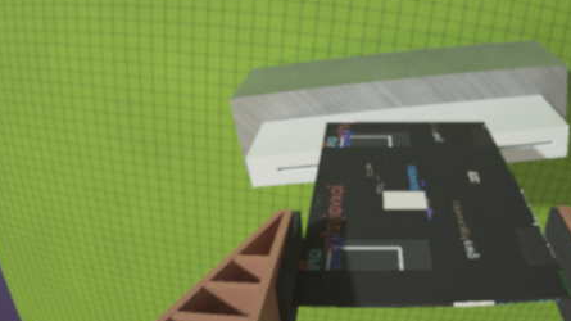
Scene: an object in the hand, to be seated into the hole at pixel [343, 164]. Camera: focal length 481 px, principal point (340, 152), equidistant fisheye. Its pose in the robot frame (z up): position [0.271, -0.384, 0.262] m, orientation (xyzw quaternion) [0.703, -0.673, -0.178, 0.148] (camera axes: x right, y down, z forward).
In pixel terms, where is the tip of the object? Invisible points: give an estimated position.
(406, 122)

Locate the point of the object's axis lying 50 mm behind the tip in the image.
(420, 202)

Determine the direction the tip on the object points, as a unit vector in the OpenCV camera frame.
[0.05, -0.45, 0.89]

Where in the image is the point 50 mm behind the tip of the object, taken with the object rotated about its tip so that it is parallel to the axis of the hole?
(420, 202)

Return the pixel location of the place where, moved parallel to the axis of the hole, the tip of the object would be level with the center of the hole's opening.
(401, 97)

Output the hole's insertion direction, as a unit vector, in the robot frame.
[0.00, 0.00, -1.00]

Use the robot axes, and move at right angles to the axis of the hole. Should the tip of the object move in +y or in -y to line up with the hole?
+y

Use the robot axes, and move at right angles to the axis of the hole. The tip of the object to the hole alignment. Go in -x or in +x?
-x

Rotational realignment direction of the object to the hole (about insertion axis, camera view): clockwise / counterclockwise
counterclockwise

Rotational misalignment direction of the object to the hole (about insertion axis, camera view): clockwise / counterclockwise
clockwise

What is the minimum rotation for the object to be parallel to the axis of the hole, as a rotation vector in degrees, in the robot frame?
[0, 0, 0]

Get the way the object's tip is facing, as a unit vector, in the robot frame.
[0.00, 0.00, -1.00]

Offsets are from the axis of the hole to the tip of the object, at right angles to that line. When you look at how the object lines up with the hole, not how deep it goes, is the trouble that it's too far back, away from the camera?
No

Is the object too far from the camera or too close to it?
Too close to the camera, by 29 mm.

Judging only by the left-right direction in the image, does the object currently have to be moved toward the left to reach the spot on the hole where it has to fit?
Yes

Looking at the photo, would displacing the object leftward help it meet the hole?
Yes
